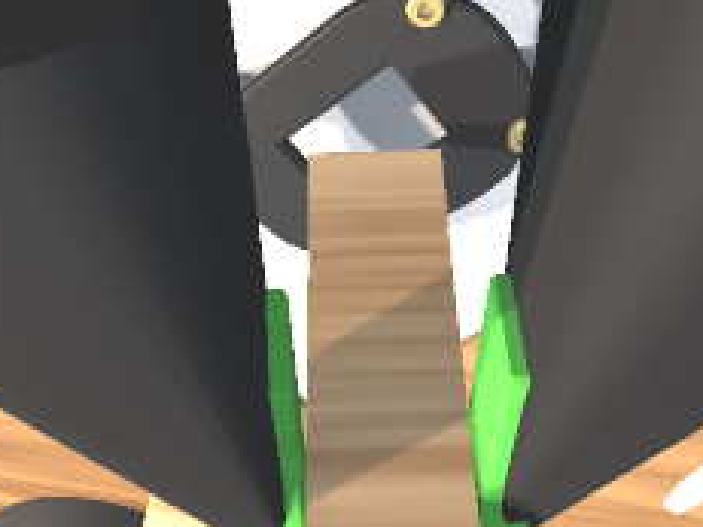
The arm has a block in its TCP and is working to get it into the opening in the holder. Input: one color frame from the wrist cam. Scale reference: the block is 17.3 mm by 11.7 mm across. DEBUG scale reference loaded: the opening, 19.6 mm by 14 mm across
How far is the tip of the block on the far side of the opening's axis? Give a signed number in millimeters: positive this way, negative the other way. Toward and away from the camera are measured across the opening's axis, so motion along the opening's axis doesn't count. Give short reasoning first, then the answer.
Leading end at x=375, y=186, opening at x=366, y=143
Gap along the axis ≈ 11.2 mm
Pushed straight in, it lands at x=379, y=135
Its miss has a component of 9.7 px closer to the camera
Scale that way ≈ 6.06 px/mm
Offset = 9.7 / 6.06 = 1.6 mm
So: -1.6
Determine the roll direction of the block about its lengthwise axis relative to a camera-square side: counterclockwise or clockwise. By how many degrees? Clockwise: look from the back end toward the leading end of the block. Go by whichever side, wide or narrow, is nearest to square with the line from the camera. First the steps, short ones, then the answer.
Across its leading end, its midline runs from x=311, y=188 to x=438, y=184
Square to the camera, that would run from x=311, y=190 to x=438, y=182
So it's rolled about 2° clockwise
So: 2° clockwise
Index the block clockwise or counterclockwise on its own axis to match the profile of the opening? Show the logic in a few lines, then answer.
Across its leading end, its midline runs from x=311, y=188 to x=438, y=184
Matched to the opening, that would run from x=327, y=219 to x=426, y=150
So it's rolled about 39° clockwise
So: counterclockwise
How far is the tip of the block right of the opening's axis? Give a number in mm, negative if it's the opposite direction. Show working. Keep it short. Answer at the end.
Leading end at x=375, y=186, opening at x=366, y=143
Gap along the axis ≈ 11.2 mm
Pushed straight in, it lands at x=379, y=135
Its miss has a component of 12.7 px right
Scale that way ≈ 6.96 px/mm
Offset = 12.7 / 6.96 = 1.8 mm
So: 1.8
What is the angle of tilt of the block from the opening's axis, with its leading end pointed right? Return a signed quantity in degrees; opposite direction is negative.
-5
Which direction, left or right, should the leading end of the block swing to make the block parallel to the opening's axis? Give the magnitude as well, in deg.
5° right
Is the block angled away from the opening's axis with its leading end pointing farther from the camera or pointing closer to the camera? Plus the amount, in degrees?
1° closer
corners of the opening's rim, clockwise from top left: x=283, y=145, x=389, y=68, x=450, y=141, x=345, y=208
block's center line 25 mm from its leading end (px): x=381, y=321
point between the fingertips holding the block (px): x=387, y=518
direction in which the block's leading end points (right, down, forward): [-0.01, -0.85, 0.53]
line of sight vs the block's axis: 39°
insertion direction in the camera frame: [0.08, -0.84, 0.54]
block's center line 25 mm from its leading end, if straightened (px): x=362, y=319
